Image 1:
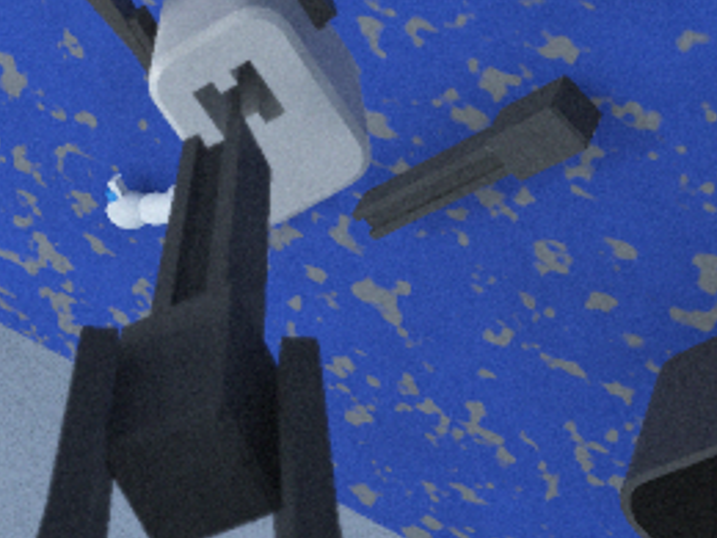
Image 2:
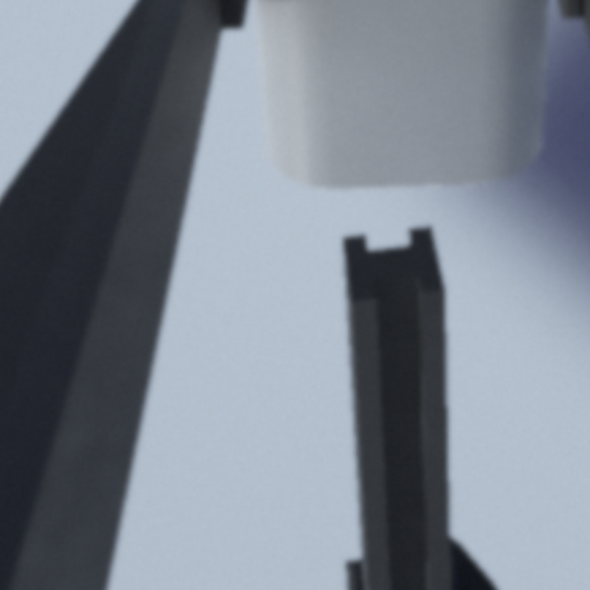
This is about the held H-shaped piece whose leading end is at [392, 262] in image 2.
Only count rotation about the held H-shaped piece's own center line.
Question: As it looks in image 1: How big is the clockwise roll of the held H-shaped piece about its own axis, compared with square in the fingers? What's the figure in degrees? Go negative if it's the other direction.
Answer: -29.2

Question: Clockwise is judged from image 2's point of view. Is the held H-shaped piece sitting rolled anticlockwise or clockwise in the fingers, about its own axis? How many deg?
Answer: 29.2 degrees clockwise

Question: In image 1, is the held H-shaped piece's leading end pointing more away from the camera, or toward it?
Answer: away

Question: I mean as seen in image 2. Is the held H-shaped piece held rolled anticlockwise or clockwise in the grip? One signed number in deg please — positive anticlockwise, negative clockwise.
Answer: -29.2
